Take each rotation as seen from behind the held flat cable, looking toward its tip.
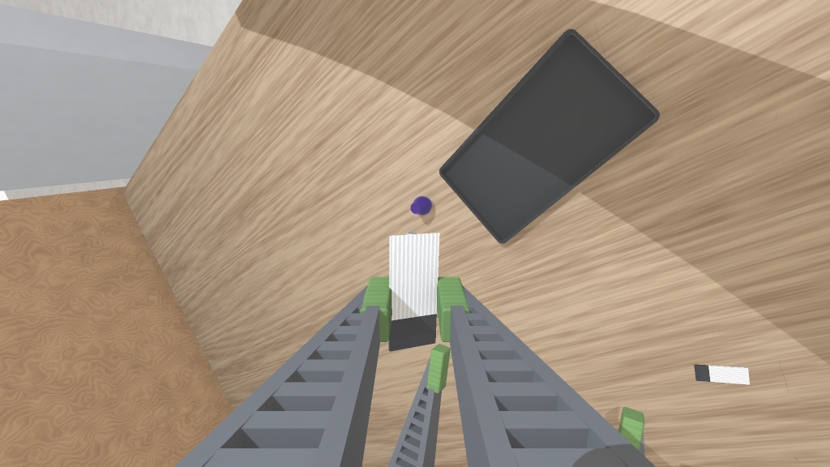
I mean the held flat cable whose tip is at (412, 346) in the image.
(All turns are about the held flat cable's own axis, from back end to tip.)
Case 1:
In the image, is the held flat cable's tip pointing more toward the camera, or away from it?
away
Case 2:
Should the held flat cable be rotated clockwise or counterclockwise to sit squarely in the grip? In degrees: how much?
clockwise, 21°
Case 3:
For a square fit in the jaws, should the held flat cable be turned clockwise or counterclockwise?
clockwise
